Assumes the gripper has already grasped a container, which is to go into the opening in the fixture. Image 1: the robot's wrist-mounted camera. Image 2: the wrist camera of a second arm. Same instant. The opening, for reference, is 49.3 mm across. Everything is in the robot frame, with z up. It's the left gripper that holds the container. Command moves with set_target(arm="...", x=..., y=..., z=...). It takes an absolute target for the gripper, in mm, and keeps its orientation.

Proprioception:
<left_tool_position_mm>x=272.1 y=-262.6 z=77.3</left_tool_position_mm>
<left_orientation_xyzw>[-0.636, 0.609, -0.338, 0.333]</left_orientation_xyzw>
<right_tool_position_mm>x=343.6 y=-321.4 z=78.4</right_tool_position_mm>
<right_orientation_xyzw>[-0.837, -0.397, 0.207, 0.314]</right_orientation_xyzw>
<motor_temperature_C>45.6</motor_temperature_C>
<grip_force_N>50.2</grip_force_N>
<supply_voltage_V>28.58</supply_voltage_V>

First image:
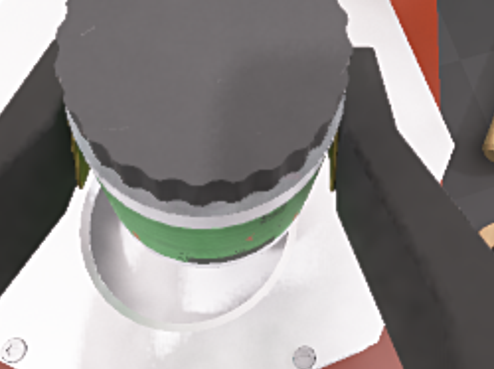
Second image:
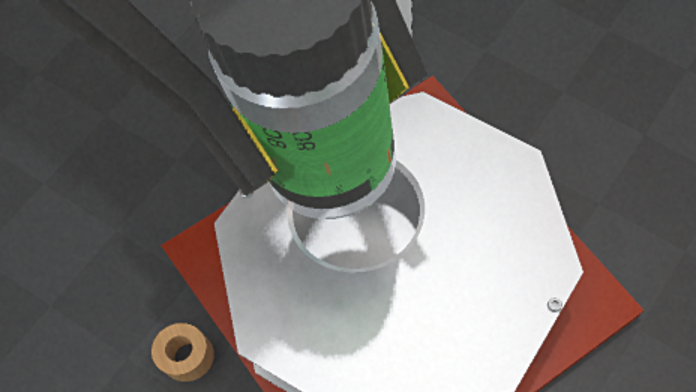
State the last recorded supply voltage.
28.58 V
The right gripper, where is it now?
x=343.6 y=-321.4 z=78.4
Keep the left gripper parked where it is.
set_target(arm="left", x=272.1, y=-262.6, z=77.3)
